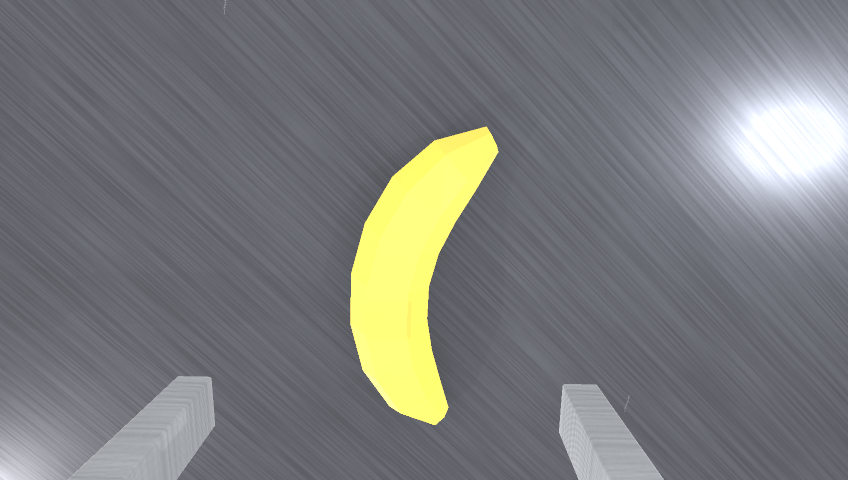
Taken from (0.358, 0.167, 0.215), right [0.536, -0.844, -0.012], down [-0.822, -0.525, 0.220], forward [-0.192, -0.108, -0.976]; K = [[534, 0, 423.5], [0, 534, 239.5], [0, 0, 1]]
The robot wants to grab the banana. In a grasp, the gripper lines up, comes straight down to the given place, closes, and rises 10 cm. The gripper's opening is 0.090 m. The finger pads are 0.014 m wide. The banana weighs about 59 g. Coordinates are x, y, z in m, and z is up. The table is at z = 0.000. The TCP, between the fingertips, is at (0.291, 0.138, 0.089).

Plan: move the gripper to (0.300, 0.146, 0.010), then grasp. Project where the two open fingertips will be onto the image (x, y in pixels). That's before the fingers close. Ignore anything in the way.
(284, 273) and (510, 277)

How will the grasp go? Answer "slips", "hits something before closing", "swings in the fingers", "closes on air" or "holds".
holds
